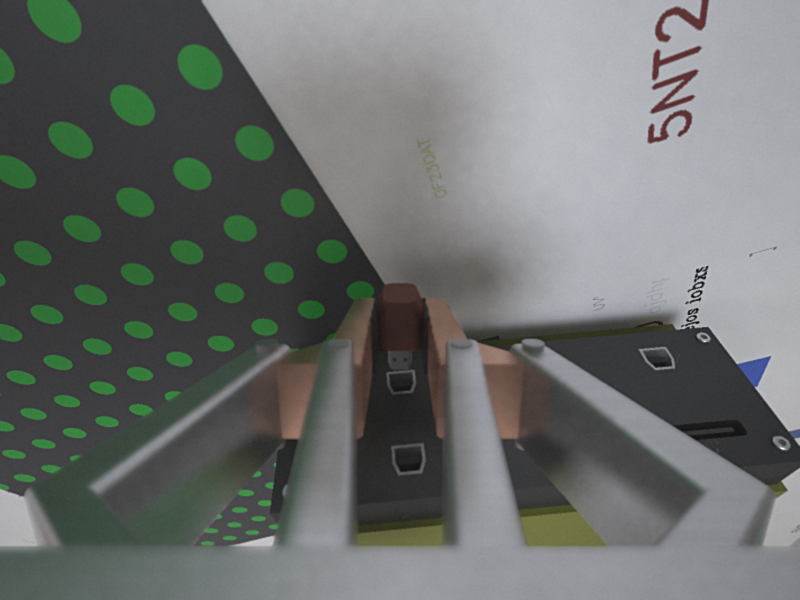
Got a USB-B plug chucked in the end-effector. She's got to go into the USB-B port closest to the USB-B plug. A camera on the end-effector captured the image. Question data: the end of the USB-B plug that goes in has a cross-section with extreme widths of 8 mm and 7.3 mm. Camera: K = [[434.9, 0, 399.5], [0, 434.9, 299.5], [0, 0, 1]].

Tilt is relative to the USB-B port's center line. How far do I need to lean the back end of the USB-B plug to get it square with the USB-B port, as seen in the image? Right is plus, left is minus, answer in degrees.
-2.6°

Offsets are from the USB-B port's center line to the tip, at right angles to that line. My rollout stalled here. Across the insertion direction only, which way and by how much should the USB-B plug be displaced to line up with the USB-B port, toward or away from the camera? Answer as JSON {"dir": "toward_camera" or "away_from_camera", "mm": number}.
{"dir": "toward_camera", "mm": 1.6}

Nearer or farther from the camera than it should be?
farther

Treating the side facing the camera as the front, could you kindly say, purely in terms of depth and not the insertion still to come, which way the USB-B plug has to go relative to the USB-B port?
Toward the front
